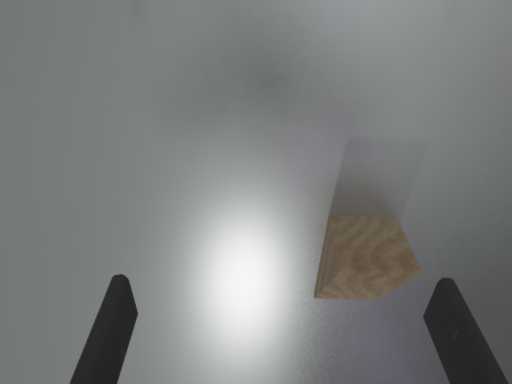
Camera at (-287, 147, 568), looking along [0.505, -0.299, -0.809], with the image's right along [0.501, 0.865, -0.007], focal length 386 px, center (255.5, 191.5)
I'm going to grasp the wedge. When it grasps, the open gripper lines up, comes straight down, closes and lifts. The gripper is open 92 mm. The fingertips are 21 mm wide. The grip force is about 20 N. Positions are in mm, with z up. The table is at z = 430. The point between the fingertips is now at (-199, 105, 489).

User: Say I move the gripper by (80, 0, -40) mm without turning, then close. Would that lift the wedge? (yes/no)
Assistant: no

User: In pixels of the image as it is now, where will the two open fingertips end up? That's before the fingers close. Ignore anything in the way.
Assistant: (261, 320) and (444, 322)

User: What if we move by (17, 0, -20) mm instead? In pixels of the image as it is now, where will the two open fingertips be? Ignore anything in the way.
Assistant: (178, 277) and (422, 280)

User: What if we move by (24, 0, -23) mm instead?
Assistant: (190, 281) and (424, 283)
